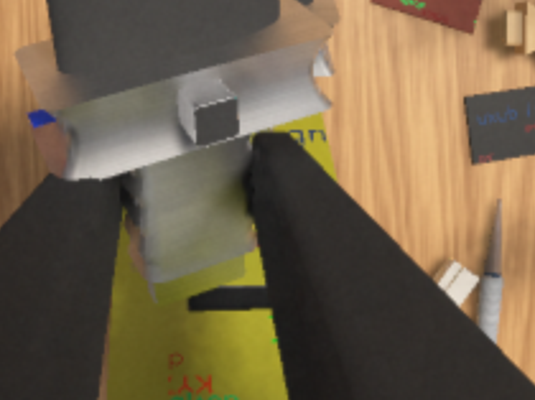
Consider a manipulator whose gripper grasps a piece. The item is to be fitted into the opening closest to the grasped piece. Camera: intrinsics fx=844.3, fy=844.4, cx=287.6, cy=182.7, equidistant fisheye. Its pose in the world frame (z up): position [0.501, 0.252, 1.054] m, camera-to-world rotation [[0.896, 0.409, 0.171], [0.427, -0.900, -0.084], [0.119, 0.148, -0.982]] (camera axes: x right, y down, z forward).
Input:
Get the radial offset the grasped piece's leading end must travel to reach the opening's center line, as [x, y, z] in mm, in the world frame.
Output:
[6.1, 6.9, -5.9]

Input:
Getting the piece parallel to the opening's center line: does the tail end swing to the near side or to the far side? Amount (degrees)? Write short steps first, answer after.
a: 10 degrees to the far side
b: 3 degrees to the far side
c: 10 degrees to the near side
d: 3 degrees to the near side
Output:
Tip at (197, 285)
50 mm back along its center line: (173, 52)
If it were straight, that would be at (196, 59)
The difference has a component of 8.0 px to the far side
At about 3.38 px/mm, that's 8.0 / 3.38 = 2.4 mm
Its tail end leans asin(2.4 / 50) = 3° that way, so its tip points to the near side
Answer: d

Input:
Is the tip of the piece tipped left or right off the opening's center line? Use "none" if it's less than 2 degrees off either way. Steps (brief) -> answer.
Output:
Tip at (197, 285)
50 mm back along its center line: (173, 52)
If it were straight, that would be at (196, 59)
The difference has a component of 23.3 px left
At about 6.48 px/mm, that's 23.3 / 6.48 = 3.6 mm
Its tail end leans asin(3.6 / 50) = 4° that way, so its tip points right
Answer: right

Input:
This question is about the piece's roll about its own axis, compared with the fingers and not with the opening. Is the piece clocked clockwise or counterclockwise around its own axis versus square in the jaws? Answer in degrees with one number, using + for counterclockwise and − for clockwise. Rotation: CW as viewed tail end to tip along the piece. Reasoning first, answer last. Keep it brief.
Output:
Across its tip, its midline runs from (155, 300) to (238, 271)
Square in the fingers, that would run from (152, 289) to (243, 282)
So it's rolled about 22° counterclockwise
Answer: +22

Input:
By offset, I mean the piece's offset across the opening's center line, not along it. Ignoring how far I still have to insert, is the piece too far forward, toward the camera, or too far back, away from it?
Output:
It's too far forward.

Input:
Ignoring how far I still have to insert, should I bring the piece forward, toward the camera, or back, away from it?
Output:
I should bring it back.

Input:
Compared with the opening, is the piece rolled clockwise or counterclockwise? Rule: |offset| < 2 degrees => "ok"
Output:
counterclockwise

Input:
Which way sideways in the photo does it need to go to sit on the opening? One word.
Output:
right
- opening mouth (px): (238, 297)
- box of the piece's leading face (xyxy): [151, 264, 243, 307]
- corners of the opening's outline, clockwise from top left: (188, 287), (286, 285), (289, 307), (189, 310)
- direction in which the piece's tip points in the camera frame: [0.01, 0.80, 0.61]
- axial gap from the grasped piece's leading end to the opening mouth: 11.2 mm
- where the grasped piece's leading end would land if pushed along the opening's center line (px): (198, 324)
